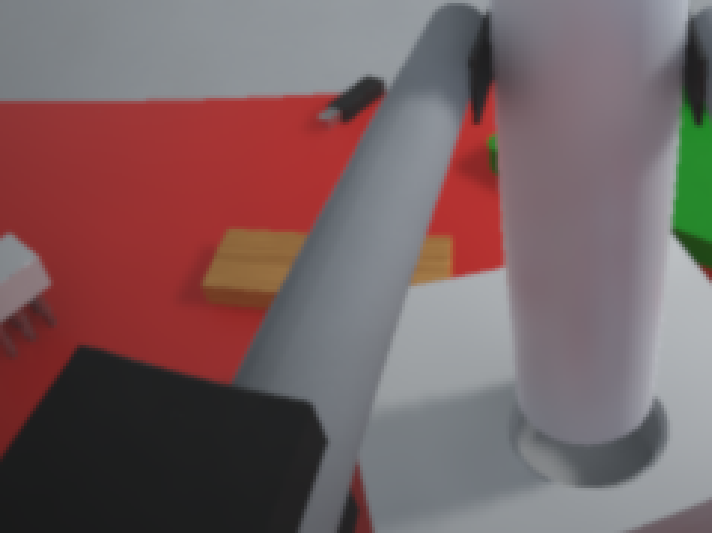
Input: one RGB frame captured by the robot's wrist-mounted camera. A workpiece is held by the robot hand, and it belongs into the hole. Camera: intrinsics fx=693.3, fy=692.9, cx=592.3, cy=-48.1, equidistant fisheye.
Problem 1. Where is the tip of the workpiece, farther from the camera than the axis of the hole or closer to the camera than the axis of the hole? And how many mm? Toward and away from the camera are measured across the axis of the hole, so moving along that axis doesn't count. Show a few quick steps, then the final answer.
Tip at (585, 390), hole at (589, 426)
Gap along the axis ≈ 10.5 mm
Pushed straight in, it lands at (585, 412)
Its miss has a component of 13.5 px farther from the camera
Scale that way ≈ 2.91 px/mm
Offset = 13.5 / 2.91 = 4.6 mm
Answer: 4.6 mm farther
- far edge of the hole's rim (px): (589, 373)
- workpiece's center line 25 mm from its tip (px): (586, 329)
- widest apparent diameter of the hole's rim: 145 px
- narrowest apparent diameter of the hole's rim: 111 px
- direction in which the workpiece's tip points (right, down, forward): [-0.01, 0.96, 0.29]
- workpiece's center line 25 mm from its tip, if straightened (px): (586, 329)
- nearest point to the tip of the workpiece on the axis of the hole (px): (589, 404)
